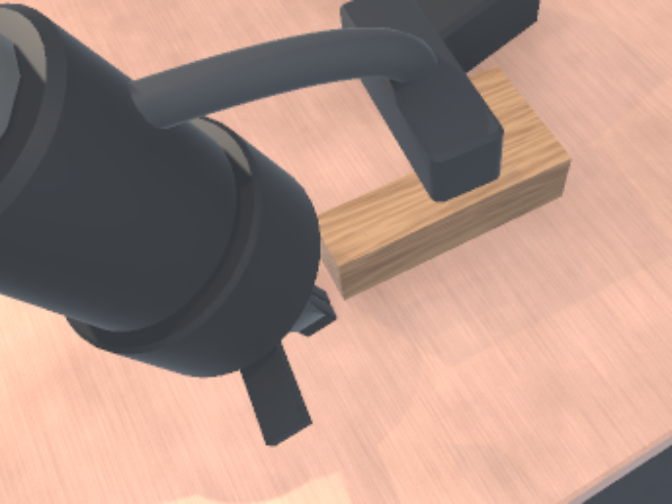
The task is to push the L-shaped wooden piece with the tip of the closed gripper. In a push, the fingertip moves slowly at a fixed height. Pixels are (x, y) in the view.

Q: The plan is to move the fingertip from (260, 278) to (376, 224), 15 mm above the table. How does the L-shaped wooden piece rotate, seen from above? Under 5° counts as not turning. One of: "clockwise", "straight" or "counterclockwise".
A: straight
